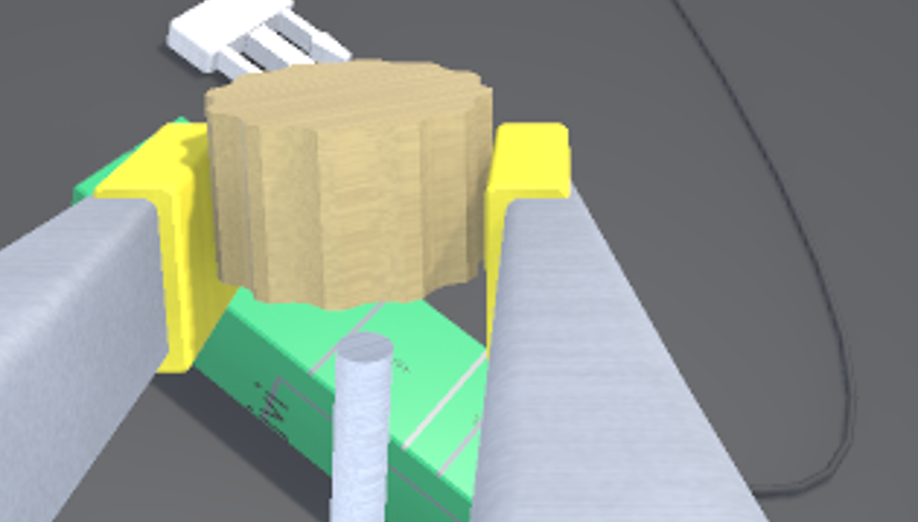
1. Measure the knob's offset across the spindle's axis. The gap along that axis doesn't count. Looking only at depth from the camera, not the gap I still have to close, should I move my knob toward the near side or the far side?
Toward the far side.
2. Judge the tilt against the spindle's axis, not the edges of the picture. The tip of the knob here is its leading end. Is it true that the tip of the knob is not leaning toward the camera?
No
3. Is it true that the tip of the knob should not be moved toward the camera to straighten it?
Yes
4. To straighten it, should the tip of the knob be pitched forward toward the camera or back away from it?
The tip should be pitched back away from the camera.
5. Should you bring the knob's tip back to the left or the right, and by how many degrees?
The left, 4°
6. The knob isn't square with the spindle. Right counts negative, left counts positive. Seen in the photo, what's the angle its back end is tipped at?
4°
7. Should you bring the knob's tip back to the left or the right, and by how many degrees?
The left, 4°
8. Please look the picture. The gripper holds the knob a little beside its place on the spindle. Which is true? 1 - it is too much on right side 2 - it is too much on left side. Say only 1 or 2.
2
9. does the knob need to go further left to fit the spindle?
no
